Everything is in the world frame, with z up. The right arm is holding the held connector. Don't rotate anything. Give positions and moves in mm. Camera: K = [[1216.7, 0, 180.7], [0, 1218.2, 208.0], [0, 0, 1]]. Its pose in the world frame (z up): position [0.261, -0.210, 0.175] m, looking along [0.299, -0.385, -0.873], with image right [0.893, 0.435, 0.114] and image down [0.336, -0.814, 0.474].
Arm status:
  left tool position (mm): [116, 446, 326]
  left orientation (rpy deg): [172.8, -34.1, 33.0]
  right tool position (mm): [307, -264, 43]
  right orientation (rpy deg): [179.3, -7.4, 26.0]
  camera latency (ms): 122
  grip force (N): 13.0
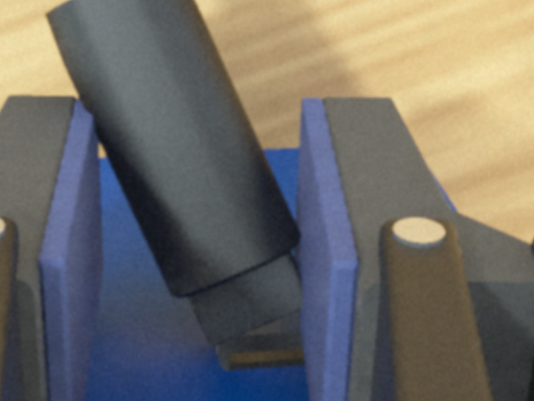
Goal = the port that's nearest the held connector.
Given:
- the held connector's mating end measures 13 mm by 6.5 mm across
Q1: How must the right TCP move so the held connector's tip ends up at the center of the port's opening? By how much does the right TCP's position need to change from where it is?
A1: [3, -3, 0]
